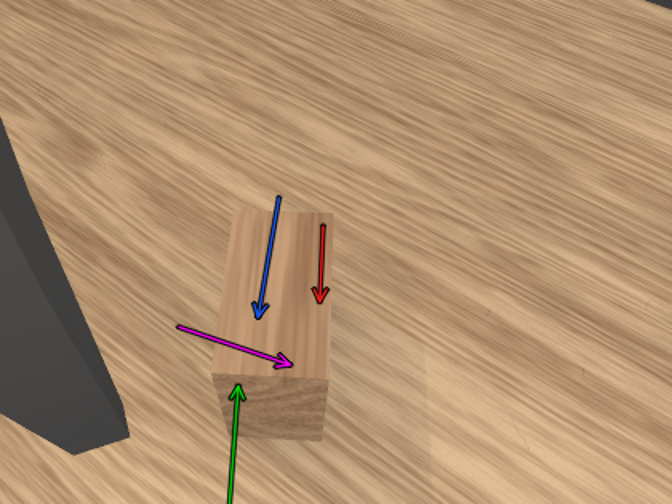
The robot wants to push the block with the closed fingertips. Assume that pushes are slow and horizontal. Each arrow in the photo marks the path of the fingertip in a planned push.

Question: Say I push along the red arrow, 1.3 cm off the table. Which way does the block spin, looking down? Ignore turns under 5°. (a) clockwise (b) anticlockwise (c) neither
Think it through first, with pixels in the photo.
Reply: The push goes from [323, 225] to [319, 301].
In the photo, it goes mostly down.
The center of mass is at [279, 329]. Projected to the push's height, it's at [279, 346].
The push's line passes right of the center of mass.
Pushing down, right of the center of mass, turns it clockwise.
Answer: a
